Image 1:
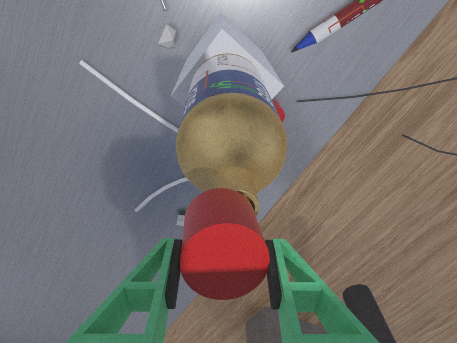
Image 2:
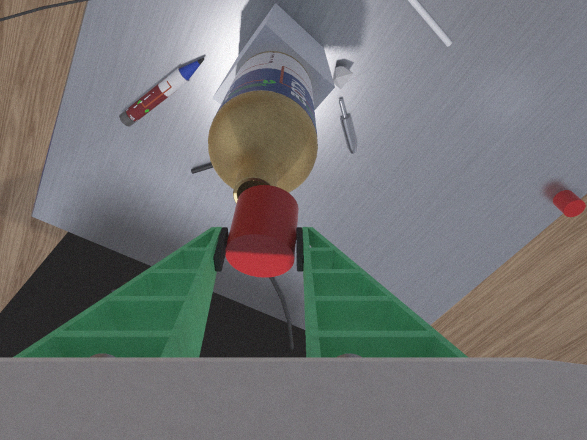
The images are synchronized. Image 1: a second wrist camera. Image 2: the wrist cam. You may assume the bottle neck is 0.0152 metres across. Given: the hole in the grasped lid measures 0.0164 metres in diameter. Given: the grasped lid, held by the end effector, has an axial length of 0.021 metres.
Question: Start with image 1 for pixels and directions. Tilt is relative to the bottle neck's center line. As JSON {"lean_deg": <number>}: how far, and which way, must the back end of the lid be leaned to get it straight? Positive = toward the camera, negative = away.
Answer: {"lean_deg": -13}
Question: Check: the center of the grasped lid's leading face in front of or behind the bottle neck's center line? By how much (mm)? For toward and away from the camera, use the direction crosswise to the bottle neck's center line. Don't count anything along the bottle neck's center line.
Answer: 1 mm in front
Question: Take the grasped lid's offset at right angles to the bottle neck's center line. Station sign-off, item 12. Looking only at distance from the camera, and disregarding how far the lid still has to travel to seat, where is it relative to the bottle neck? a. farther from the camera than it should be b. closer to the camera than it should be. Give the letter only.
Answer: b
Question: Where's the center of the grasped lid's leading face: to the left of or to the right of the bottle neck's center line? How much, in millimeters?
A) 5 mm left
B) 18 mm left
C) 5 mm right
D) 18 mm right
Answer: A
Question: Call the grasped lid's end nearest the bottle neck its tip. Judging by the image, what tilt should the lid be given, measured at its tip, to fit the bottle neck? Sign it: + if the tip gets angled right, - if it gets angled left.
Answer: 4°
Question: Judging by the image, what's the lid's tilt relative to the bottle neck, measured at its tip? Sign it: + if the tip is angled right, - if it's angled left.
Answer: -4°
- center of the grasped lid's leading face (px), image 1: [219, 220]
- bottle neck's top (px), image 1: [235, 209]
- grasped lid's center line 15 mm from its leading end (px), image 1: [223, 248]
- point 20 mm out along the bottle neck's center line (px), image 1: [239, 256]
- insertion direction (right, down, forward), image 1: [-0.02, -0.53, 0.85]
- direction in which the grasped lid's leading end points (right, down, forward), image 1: [-0.08, -0.33, 0.94]
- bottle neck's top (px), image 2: [254, 195]
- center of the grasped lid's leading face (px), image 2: [267, 207]
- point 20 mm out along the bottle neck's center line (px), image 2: [248, 228]
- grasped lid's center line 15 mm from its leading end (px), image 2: [262, 241]
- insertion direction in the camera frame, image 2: [0.02, -0.56, 0.83]
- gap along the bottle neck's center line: 6 mm
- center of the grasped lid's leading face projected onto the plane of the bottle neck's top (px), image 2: [268, 198]
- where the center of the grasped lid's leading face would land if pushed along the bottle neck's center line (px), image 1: [219, 207]
